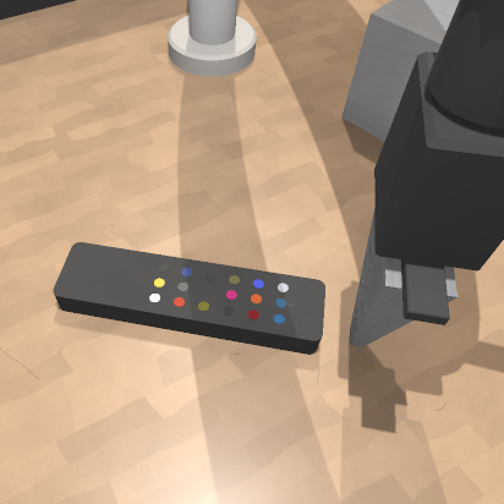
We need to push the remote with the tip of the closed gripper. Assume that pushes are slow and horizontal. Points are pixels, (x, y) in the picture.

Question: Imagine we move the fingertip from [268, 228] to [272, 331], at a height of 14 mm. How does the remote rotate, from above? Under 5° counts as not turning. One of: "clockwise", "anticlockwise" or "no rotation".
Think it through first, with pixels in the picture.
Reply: In the picture, it goes mostly down.
The center of mass is at [189, 295].
The push's line passes right of the center of mass.
Pushing down, right of the center of mass, turns it clockwise.
Answer: clockwise
